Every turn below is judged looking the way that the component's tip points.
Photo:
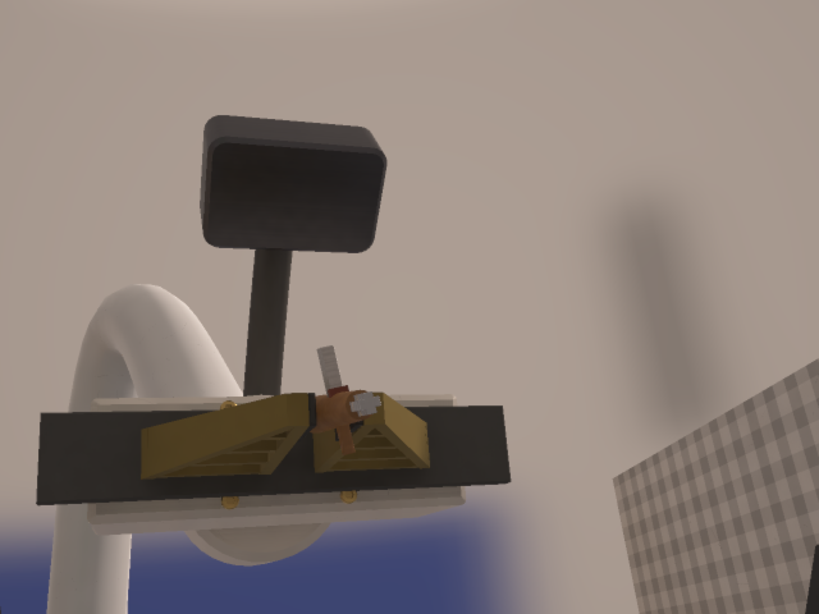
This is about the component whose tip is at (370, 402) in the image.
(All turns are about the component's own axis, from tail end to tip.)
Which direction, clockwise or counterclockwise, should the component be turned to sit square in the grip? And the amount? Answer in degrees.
Counterclockwise, 12°

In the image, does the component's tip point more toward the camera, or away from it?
Toward

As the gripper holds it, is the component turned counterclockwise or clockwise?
Clockwise
